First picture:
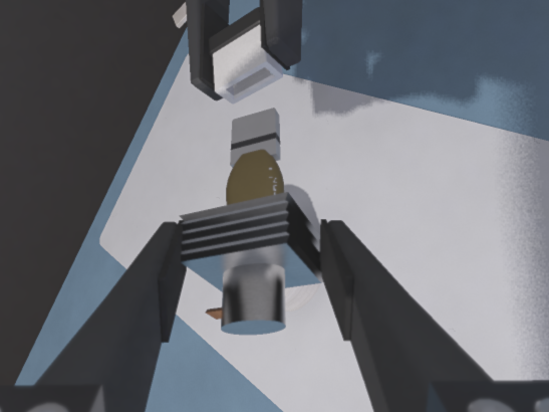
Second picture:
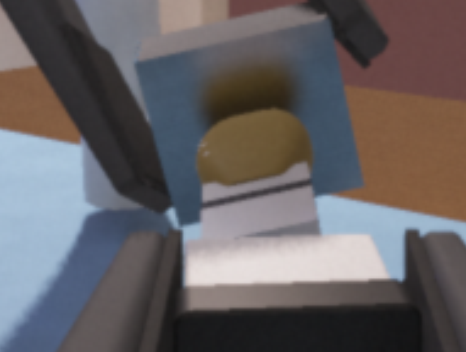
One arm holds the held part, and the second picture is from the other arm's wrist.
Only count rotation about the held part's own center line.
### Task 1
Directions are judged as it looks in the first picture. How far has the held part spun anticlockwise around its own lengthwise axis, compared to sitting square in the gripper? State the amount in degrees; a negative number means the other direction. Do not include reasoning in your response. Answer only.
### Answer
+25

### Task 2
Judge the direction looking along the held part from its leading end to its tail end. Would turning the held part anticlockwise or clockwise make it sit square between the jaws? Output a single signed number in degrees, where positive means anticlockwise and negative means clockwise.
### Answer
+25

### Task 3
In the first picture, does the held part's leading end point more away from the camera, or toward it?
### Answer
Away
